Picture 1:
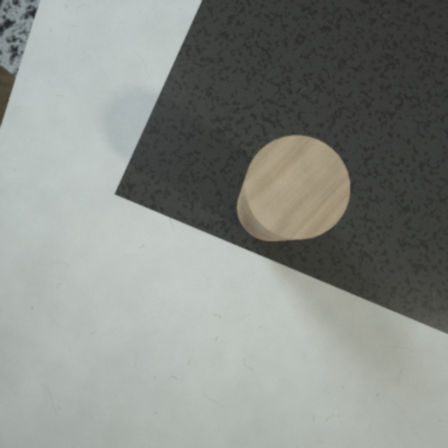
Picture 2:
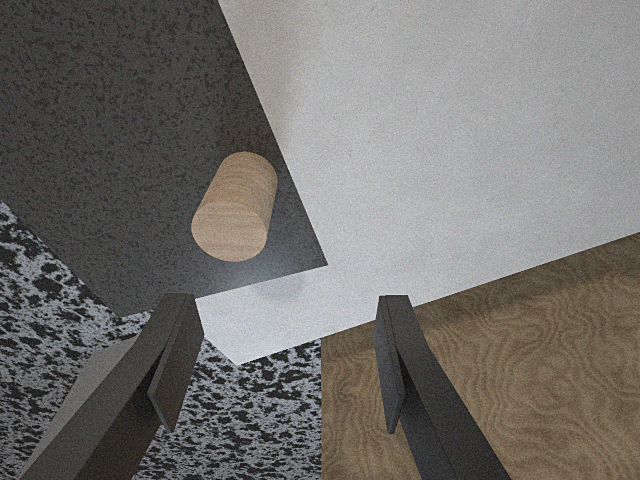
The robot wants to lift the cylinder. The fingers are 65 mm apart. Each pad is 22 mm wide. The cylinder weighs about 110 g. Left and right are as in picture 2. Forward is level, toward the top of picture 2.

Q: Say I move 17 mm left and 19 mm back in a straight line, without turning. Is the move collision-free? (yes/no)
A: yes
